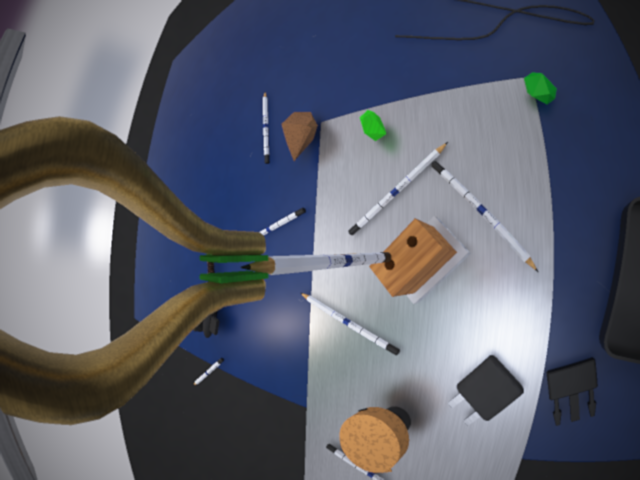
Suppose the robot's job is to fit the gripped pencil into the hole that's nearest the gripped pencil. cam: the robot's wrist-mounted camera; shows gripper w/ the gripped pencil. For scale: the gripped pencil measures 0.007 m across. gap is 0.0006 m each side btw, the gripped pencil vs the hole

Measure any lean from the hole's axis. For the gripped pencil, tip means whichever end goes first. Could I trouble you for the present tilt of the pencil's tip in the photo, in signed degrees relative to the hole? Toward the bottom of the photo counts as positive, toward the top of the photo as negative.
-4°
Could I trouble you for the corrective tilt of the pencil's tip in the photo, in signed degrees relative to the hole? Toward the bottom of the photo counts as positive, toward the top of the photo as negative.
+4°
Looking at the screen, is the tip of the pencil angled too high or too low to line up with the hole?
Too high
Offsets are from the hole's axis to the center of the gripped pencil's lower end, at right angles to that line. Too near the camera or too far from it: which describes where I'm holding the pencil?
Too near the camera.
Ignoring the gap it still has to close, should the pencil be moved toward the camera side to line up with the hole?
No
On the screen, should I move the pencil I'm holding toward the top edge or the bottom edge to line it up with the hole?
bottom
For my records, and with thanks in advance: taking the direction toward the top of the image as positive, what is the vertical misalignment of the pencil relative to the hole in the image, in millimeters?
+5.2 mm
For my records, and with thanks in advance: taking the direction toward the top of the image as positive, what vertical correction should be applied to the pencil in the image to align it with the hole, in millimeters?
-5.2 mm
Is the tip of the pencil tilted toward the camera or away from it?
away
